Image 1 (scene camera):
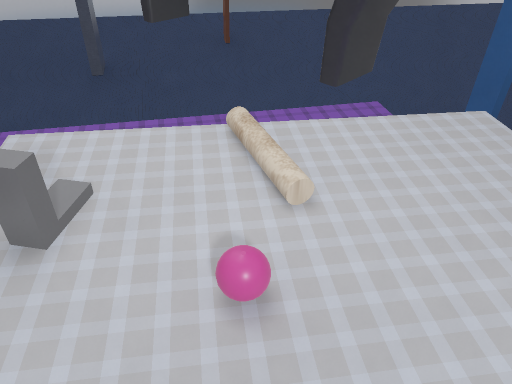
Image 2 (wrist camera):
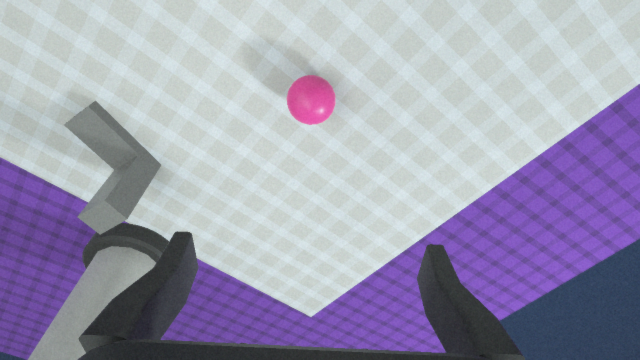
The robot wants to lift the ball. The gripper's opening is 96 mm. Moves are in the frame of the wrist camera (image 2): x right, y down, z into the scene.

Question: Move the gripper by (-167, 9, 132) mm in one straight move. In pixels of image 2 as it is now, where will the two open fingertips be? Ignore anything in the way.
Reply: (33, 231) and (159, 237)

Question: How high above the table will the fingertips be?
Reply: 66 mm

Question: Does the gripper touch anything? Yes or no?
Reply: No
